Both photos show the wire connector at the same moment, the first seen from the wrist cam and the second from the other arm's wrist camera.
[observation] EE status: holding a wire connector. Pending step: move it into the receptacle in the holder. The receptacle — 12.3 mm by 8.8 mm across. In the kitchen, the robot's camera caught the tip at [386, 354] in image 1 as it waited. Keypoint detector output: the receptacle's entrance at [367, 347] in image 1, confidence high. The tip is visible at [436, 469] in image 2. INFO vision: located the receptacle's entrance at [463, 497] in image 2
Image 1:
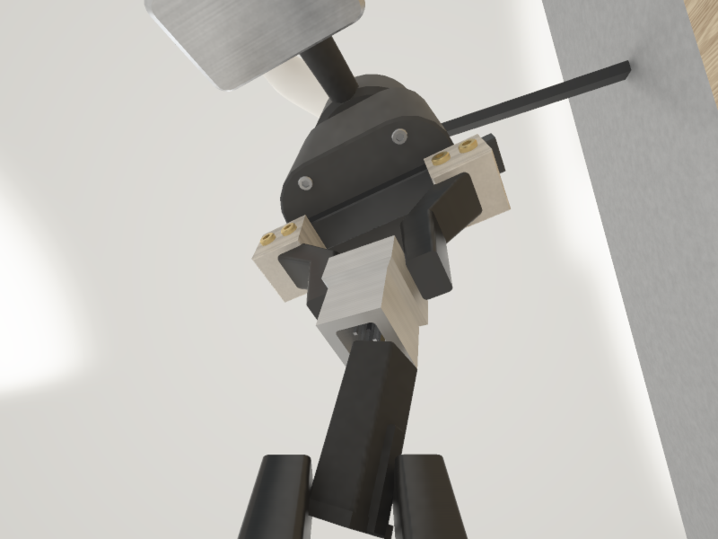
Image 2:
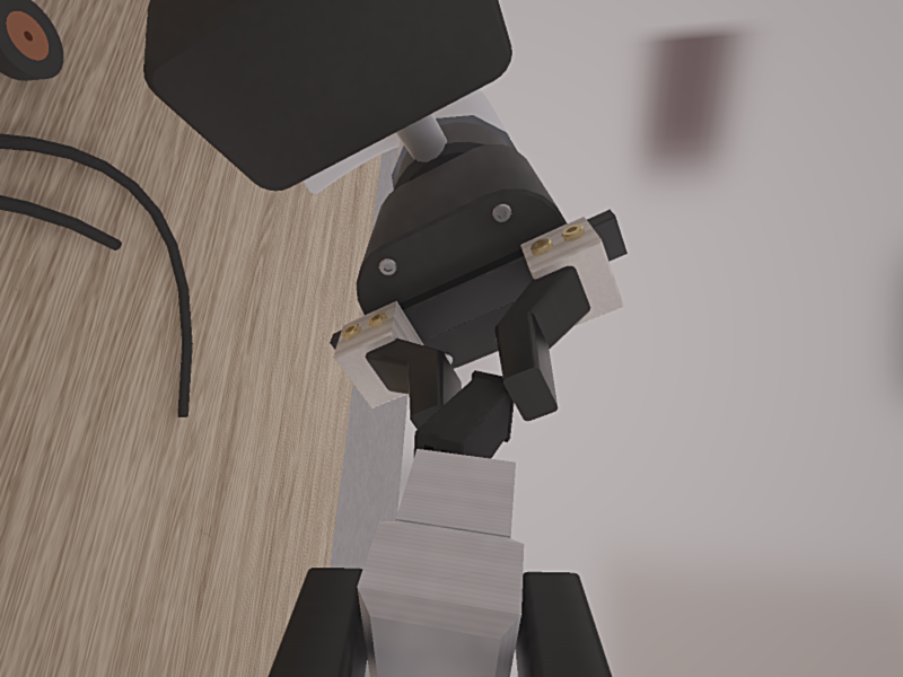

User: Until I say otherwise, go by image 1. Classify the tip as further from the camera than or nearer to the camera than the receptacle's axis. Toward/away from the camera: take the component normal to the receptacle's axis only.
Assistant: Nearer
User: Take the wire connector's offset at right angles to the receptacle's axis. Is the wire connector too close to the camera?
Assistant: Yes.
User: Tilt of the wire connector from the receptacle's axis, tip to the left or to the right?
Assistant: Right
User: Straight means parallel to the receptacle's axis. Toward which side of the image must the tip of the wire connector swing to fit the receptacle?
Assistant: Left
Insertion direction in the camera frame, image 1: [0.15, -0.59, 0.79]
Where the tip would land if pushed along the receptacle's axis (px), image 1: [388, 339]
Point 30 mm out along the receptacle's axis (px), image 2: [484, 379]
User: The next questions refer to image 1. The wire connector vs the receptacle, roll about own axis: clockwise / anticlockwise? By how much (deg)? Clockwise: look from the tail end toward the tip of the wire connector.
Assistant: 2° clockwise
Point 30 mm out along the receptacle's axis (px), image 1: [338, 507]
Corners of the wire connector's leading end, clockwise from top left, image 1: [351, 339], [393, 340], [419, 369], [380, 366]
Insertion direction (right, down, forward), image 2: [-0.16, 0.53, -0.83]
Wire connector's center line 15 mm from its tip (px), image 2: [470, 430]
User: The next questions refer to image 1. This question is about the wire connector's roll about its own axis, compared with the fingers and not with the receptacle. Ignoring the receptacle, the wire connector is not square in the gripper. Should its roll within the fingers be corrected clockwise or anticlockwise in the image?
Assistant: Clockwise
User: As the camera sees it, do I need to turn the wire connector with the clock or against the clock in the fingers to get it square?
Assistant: with
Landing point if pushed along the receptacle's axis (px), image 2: [431, 488]
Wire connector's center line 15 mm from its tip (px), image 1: [366, 438]
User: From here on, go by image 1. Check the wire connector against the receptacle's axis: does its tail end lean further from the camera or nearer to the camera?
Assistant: Further
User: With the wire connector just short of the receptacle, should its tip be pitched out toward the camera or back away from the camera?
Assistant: Back away from the camera
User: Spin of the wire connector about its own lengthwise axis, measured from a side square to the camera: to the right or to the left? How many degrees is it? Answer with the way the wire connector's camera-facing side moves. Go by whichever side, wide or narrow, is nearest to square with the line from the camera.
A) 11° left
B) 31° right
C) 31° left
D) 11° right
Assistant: C
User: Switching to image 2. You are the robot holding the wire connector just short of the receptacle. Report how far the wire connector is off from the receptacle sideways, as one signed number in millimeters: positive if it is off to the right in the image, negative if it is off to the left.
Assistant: -5.0 mm
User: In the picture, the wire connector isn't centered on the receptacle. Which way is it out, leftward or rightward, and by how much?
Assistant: Leftward, 5.0 mm
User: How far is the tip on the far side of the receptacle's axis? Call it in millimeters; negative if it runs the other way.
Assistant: -0.3
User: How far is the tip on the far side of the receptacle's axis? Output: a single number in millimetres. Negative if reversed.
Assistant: -0.3
